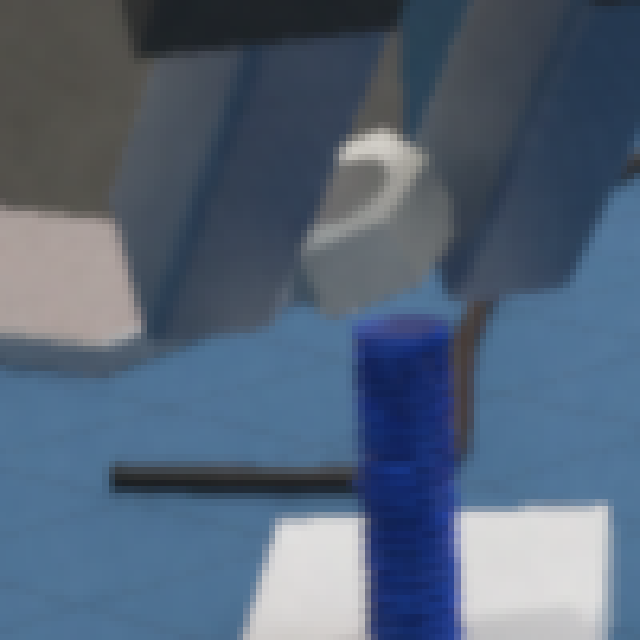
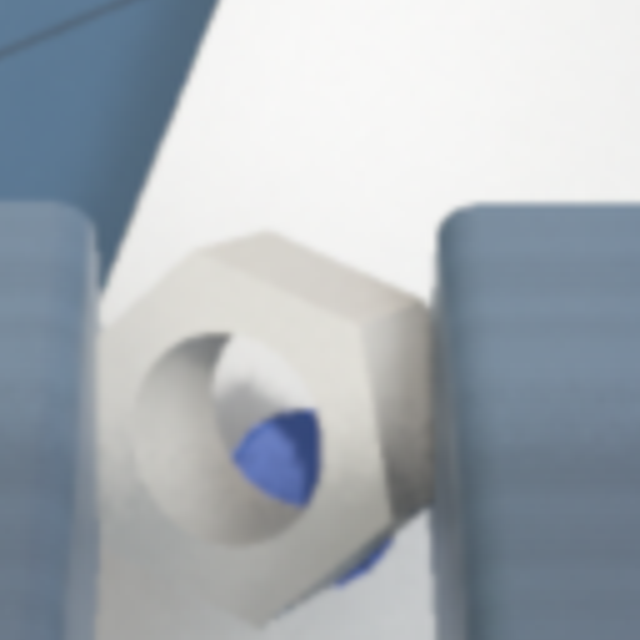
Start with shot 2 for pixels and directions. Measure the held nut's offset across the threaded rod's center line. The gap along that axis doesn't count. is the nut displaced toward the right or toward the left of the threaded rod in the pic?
toward the left
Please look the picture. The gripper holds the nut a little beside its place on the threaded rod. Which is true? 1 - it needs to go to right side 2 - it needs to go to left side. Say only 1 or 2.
1
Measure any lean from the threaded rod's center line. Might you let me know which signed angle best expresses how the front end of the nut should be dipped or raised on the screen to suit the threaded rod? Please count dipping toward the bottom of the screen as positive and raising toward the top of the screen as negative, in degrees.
+10.9°
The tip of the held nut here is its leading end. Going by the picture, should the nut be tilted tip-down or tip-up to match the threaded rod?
tip-down
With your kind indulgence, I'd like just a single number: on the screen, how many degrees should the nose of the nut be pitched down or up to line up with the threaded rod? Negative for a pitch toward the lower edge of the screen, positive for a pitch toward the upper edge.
-10.9°
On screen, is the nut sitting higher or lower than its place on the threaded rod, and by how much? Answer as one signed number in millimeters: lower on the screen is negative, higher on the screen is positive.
+4.9 mm
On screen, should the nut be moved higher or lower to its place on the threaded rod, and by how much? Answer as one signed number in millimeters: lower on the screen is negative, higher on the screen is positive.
-4.9 mm
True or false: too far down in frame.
False
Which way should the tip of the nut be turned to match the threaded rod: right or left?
Left
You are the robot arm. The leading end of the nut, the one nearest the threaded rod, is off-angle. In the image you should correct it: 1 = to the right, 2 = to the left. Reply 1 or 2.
2
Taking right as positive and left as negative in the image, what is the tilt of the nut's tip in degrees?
26.7°
